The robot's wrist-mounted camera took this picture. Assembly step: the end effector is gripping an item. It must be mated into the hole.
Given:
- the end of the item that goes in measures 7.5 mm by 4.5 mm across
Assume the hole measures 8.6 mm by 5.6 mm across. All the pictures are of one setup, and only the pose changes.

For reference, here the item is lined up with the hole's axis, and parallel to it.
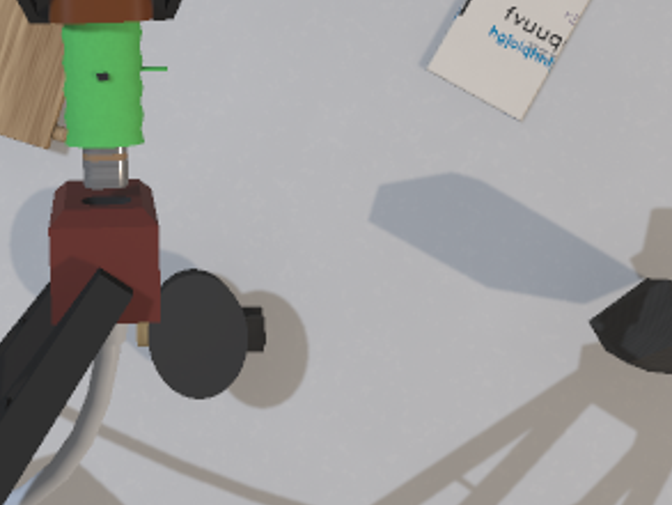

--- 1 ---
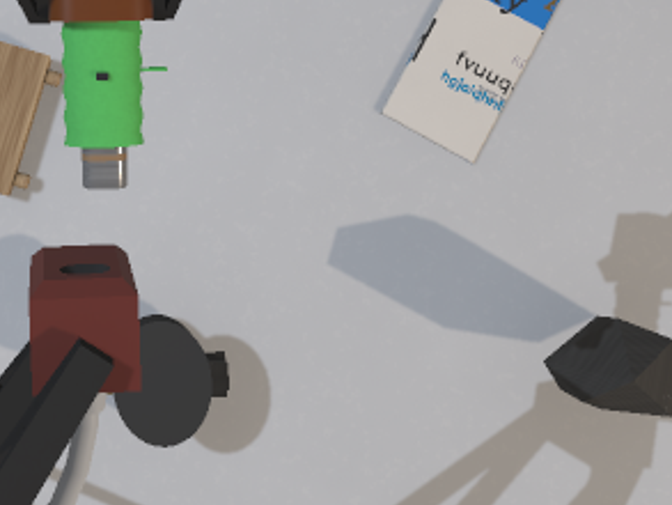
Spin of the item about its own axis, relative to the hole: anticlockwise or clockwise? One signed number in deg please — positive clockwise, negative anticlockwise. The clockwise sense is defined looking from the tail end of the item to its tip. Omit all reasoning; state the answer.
3
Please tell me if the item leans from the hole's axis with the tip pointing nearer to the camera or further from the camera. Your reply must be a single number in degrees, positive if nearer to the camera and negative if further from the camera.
0

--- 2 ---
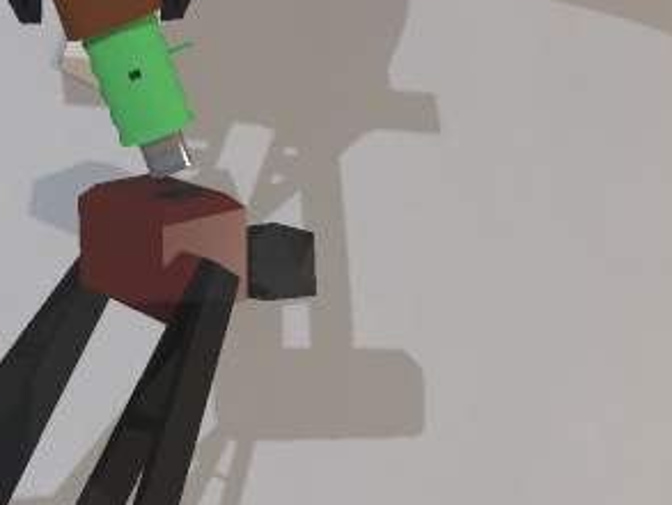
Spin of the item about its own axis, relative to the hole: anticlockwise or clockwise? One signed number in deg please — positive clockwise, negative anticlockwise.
34
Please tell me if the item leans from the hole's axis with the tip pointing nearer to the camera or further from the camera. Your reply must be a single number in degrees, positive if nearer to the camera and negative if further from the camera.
-8

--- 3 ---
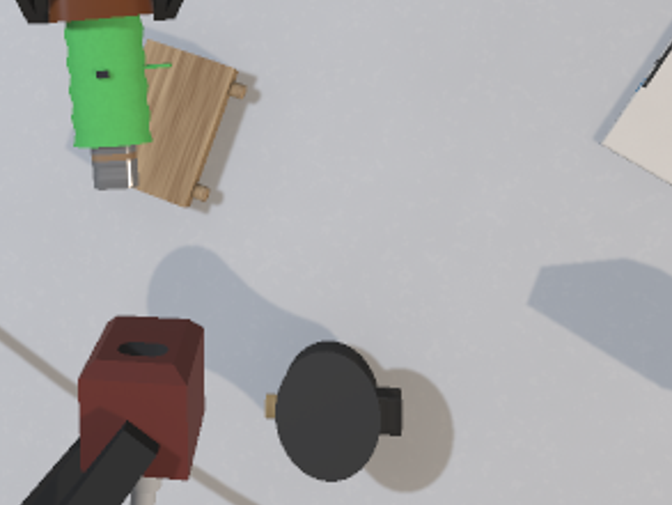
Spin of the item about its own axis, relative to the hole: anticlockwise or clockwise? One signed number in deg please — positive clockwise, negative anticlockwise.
-2
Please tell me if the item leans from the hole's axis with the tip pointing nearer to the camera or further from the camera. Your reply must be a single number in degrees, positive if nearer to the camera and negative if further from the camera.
5

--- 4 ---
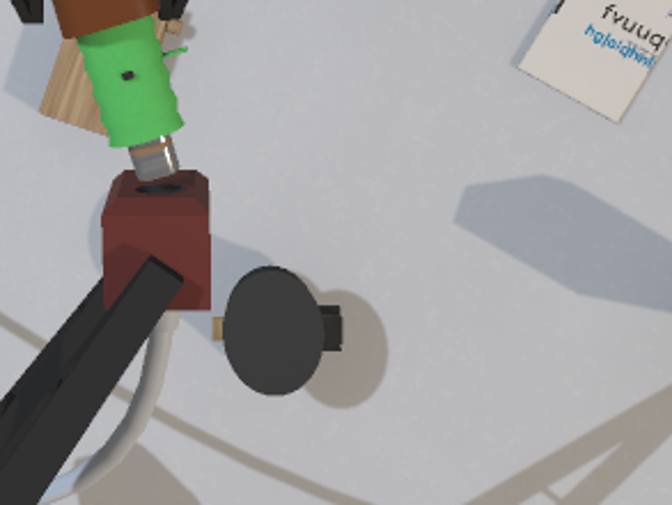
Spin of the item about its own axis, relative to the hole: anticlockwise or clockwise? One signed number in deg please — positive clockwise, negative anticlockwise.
-5
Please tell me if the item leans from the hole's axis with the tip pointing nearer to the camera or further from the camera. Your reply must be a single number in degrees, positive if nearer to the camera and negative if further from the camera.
-7

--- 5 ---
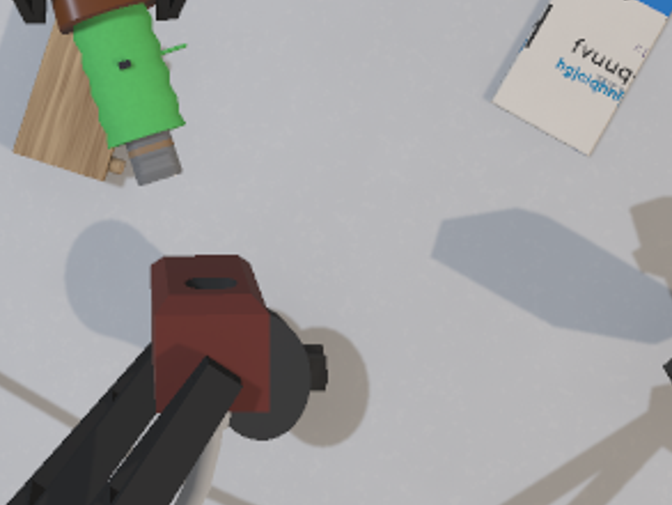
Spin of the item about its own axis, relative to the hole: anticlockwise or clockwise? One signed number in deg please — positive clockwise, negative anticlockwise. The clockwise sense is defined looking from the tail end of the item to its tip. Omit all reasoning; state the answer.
-1
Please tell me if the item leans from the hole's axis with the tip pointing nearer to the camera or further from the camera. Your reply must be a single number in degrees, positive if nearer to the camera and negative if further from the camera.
14

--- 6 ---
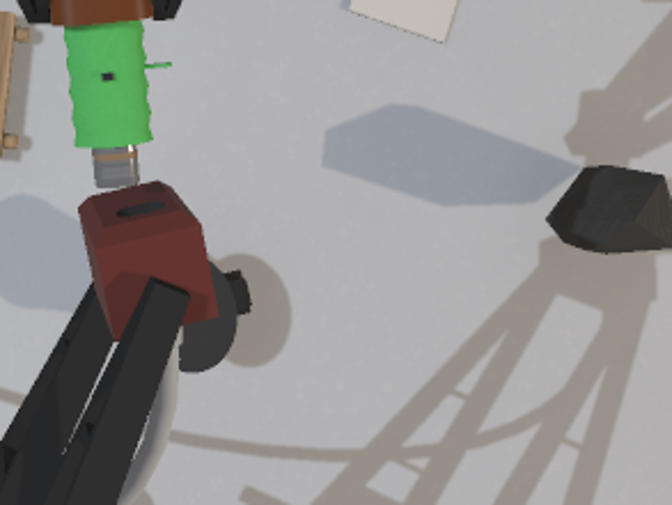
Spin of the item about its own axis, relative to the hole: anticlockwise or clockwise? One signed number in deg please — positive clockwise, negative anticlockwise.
8
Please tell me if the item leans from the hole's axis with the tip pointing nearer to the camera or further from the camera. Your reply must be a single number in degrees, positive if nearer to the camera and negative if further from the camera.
1

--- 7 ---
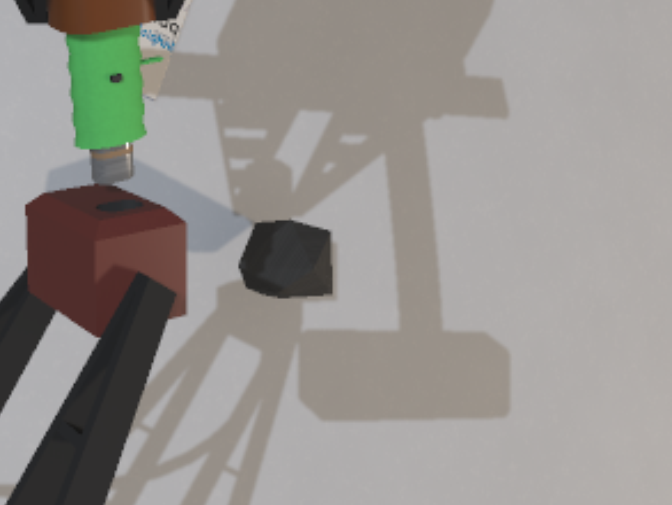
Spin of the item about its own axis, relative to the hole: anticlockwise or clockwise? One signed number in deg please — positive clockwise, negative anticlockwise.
5
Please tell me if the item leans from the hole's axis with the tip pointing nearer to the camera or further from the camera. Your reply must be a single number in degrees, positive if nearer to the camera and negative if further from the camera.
-8
